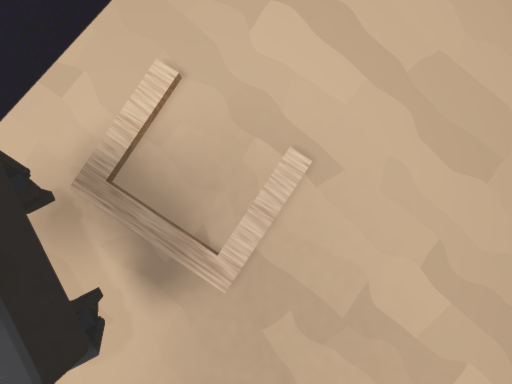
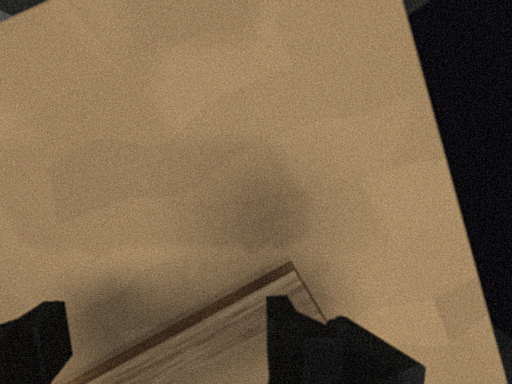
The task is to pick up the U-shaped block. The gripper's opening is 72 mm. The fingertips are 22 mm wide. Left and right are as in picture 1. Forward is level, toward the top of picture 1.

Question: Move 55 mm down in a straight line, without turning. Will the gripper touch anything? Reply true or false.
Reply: true
